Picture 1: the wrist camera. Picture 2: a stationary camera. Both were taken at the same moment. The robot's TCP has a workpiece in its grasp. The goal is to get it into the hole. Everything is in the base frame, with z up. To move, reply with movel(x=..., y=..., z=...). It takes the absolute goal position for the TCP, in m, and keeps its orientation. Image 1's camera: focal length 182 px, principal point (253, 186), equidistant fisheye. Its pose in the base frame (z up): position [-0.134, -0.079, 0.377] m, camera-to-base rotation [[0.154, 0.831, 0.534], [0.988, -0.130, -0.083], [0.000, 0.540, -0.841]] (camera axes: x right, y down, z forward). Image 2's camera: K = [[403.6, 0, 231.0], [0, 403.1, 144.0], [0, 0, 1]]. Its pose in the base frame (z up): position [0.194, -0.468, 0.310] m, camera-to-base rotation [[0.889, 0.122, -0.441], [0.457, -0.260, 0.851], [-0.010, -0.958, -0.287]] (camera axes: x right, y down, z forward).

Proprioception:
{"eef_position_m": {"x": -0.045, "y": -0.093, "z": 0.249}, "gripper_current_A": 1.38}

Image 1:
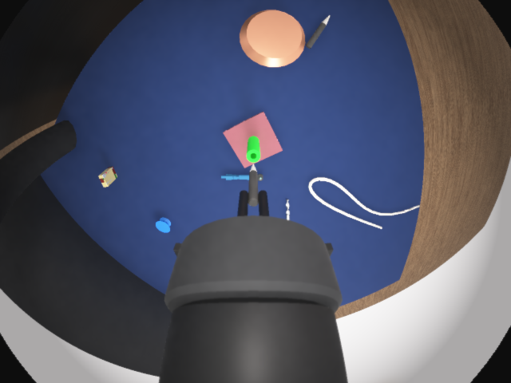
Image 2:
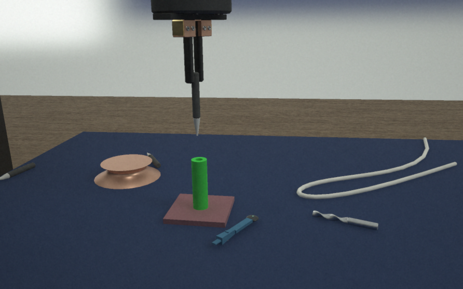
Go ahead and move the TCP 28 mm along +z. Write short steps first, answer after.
Now at {"x": -0.045, "y": -0.093, "z": 0.249}
Move by {"x": 0.000, "y": 0.000, "z": 0.028}
x: -0.045 + 0.000 = -0.045
y: -0.093 + 0.000 = -0.093
z: 0.249 + 0.028 = 0.277
Answer: movel(x=-0.045, y=-0.093, z=0.277)
